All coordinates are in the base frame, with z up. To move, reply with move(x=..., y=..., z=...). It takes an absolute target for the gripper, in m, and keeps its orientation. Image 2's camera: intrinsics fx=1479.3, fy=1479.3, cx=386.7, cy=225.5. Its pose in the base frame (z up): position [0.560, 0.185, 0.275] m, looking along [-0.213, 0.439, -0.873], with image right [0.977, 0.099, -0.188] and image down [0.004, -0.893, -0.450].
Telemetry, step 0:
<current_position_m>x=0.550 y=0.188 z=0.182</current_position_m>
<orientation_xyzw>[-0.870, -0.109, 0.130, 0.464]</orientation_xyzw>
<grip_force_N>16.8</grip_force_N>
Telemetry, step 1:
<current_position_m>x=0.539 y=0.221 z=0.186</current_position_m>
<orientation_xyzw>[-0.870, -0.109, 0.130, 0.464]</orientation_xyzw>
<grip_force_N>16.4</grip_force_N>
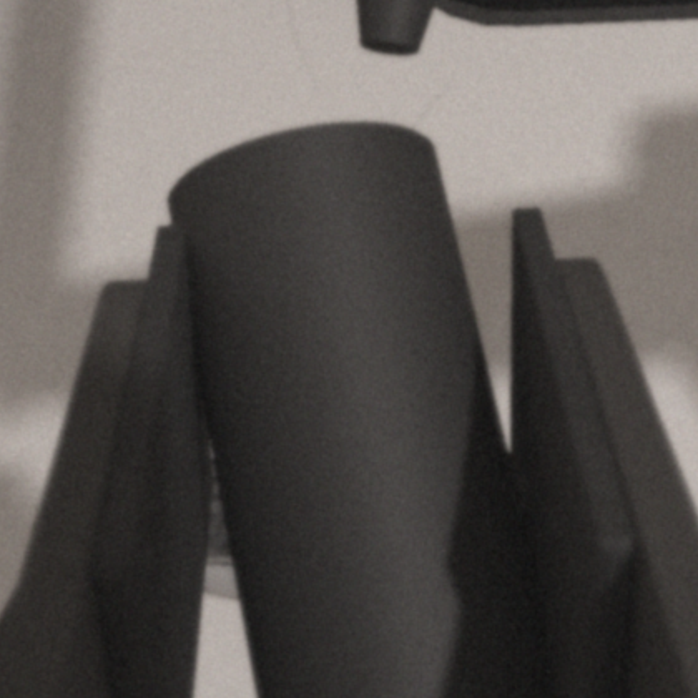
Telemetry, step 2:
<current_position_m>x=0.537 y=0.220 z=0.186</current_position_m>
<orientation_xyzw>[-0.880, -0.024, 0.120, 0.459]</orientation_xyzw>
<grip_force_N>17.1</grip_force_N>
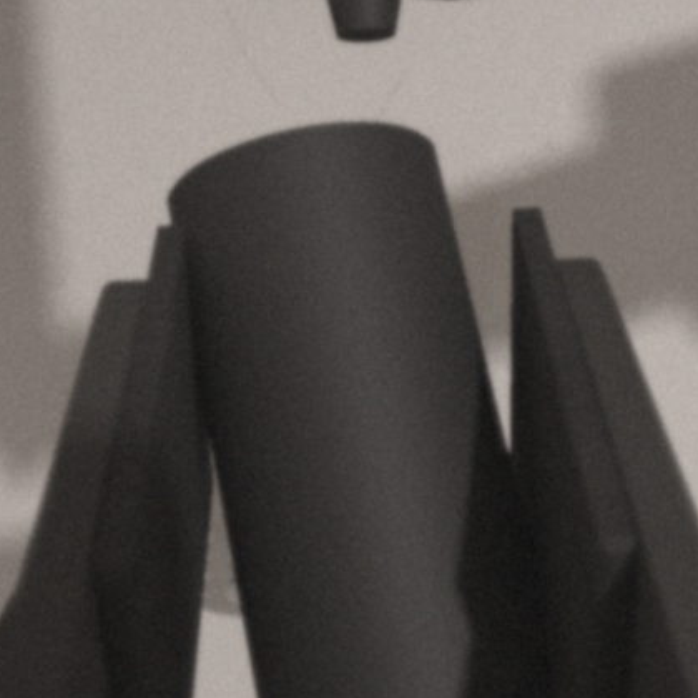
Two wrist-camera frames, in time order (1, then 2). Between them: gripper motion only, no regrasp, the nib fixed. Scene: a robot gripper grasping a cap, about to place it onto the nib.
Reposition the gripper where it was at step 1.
move(x=0.539, y=0.221, z=0.186)
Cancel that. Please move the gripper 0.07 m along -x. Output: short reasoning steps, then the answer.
Now at x=0.537 y=0.220 z=0.186
Move by x=-0.070 y=0.000 z=0.000
x: 0.537 - 0.070 = 0.467
y: 0.220 + 0.000 = 0.220
z: 0.186 + 0.000 = 0.186
=> move(x=0.467, y=0.220, z=0.186)
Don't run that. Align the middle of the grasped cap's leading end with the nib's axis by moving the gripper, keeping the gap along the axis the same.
move(x=0.542, y=0.221, z=0.185)
